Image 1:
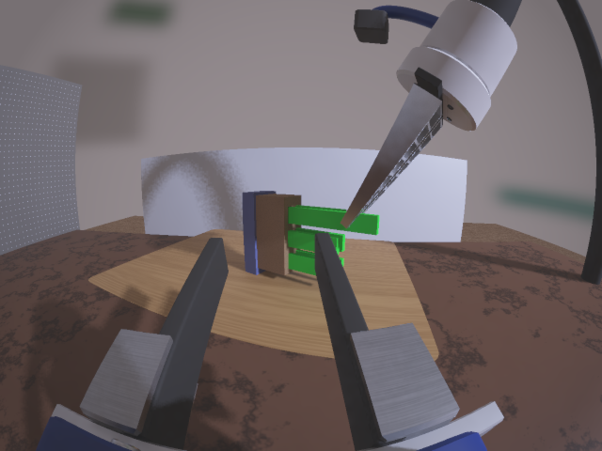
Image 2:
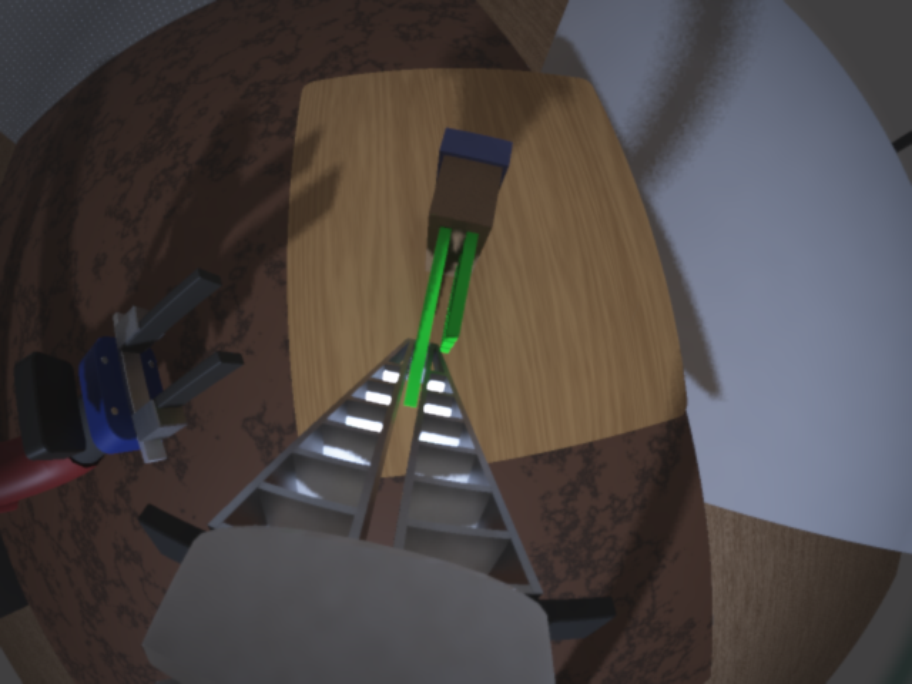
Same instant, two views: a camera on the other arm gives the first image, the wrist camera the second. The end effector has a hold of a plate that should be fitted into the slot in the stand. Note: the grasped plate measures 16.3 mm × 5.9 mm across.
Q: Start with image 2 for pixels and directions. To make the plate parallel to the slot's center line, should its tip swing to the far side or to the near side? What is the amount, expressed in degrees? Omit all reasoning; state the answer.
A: 0°
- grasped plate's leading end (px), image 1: (290, 214)
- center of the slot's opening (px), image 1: (289, 214)
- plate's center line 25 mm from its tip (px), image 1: (311, 217)
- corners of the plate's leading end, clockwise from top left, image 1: (288, 207), (291, 206), (291, 222), (288, 223)
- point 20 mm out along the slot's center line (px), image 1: (306, 216)
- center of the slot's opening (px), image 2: (444, 234)
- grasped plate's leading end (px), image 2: (444, 234)
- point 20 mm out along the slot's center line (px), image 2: (437, 268)
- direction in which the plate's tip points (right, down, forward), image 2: [0.18, -0.97, 0.17]
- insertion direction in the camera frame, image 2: [0.18, -0.97, 0.17]
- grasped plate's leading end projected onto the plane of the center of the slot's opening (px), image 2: (444, 234)
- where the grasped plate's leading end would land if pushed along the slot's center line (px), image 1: (289, 214)
